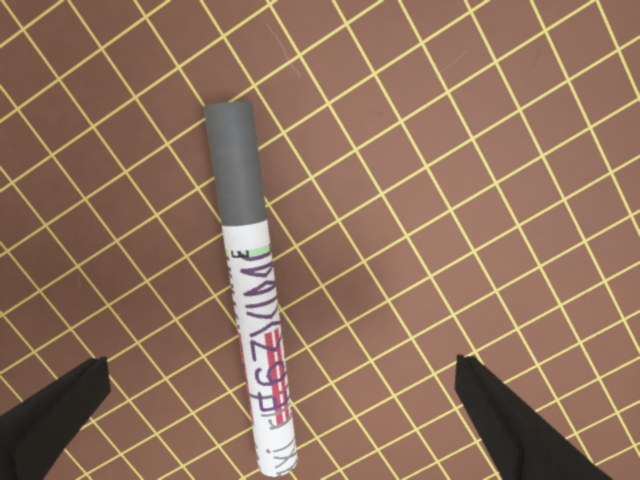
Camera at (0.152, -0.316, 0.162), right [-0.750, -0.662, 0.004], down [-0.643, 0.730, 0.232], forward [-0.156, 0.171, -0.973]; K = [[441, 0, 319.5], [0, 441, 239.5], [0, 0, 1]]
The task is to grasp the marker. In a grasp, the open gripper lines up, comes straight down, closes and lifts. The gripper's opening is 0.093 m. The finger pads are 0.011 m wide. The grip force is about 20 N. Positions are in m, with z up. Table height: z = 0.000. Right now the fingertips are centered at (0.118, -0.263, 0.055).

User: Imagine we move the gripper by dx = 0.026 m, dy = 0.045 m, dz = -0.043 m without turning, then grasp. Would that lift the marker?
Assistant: No.
